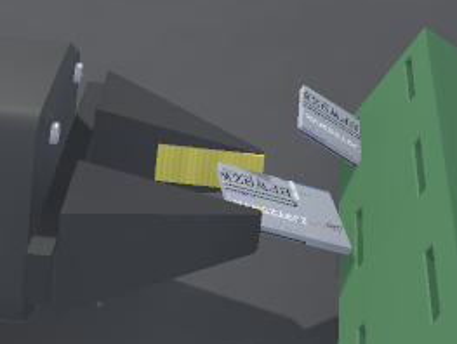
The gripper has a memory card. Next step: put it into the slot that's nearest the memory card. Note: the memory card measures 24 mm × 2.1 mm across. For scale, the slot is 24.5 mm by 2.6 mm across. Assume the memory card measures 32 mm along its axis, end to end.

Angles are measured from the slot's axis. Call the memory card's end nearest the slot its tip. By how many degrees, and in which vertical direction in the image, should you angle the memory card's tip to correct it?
15° down

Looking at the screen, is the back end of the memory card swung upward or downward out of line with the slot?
downward

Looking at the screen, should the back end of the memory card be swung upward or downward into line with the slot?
upward

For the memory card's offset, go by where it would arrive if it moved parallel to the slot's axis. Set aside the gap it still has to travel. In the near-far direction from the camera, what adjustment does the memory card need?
Move it nearer the camera.

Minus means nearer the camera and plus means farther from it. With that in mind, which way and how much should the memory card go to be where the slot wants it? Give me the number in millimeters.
-5.4 mm

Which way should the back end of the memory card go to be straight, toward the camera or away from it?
Away from the camera, by 9°.

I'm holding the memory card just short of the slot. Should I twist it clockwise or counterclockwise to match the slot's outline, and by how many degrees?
Clockwise, 4 degrees.

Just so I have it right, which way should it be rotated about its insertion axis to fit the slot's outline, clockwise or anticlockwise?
Clockwise

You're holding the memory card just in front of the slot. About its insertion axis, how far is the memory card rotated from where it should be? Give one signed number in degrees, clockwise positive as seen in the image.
-4°
